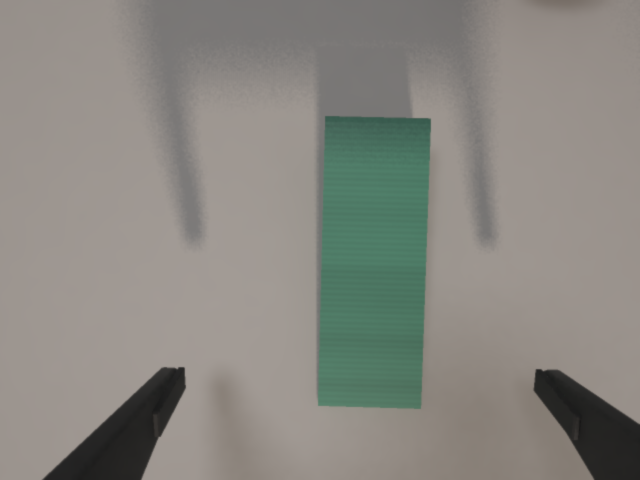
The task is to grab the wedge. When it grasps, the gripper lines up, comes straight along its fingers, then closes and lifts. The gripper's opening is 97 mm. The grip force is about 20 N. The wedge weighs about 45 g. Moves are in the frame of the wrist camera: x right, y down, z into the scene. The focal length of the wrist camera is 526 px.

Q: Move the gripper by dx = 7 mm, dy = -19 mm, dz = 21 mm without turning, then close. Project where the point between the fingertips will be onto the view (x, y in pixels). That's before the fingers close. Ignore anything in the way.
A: [377, 302]

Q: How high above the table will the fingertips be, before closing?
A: 18 mm

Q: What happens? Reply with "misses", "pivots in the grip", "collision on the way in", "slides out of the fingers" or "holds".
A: misses

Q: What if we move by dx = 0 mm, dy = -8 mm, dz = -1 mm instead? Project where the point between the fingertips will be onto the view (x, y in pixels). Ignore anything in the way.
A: [359, 350]

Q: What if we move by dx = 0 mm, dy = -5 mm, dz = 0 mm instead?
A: [359, 358]

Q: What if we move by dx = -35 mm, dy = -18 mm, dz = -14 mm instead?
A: [224, 319]
